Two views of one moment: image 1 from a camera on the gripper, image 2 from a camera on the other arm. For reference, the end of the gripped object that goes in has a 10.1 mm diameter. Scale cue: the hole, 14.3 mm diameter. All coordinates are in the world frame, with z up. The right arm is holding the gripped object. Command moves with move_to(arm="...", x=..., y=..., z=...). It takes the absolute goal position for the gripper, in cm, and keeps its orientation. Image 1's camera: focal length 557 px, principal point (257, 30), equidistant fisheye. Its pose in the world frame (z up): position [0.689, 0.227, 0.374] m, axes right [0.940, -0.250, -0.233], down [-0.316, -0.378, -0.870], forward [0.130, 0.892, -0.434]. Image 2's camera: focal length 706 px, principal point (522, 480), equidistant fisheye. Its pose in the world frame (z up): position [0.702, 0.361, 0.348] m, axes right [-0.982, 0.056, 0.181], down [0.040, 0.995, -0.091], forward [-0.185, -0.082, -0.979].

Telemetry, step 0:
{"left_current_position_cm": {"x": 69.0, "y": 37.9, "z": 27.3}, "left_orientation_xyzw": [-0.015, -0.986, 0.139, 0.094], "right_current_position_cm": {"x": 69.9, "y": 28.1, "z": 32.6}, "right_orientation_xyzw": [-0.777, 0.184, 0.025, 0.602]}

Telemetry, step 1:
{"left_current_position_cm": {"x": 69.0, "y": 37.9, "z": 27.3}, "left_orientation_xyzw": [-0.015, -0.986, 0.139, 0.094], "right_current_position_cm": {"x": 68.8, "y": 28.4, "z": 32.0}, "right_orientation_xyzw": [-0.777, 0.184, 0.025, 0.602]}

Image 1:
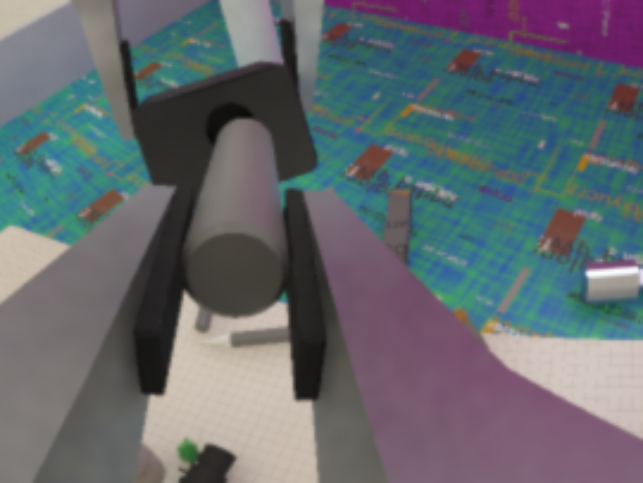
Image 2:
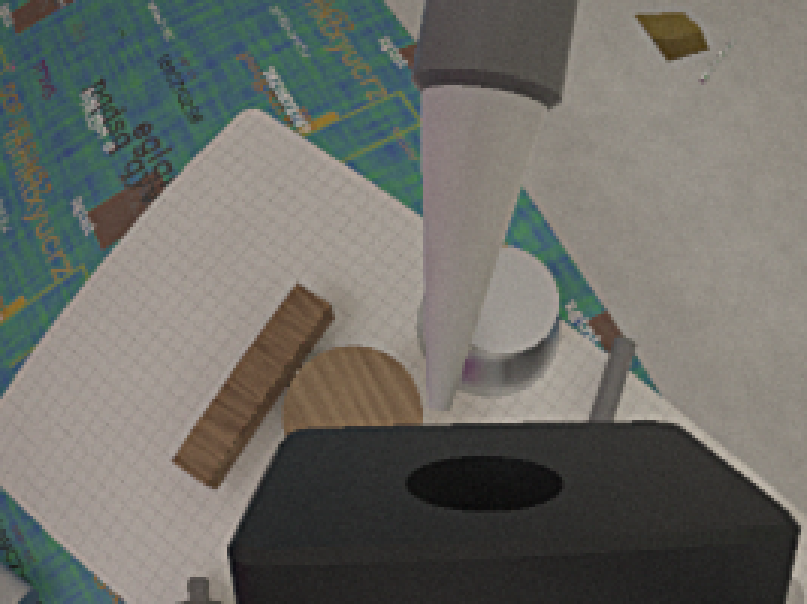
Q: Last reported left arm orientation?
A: [-0.015, -0.986, 0.139, 0.094]
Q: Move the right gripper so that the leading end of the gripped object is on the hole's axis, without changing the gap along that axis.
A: move_to(arm="right", x=68.4, y=28.4, z=31.9)
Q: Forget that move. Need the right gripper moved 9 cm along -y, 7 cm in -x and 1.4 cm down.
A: move_to(arm="right", x=61.8, y=19.4, z=30.6)
